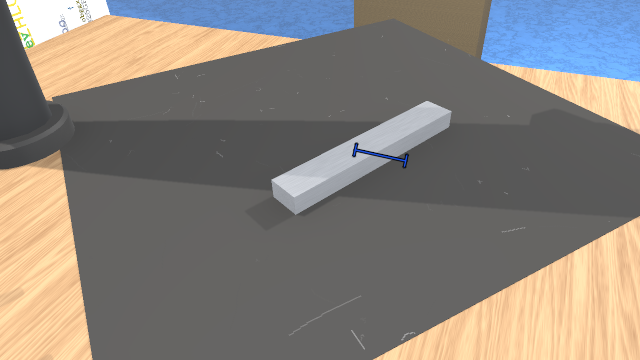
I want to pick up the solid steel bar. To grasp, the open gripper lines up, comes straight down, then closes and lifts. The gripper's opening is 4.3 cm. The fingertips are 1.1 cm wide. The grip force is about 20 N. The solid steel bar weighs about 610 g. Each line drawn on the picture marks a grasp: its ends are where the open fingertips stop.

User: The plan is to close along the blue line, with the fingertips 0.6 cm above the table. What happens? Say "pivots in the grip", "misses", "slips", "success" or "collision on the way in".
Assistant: collision on the way in

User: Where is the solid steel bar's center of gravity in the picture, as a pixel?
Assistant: [369, 150]
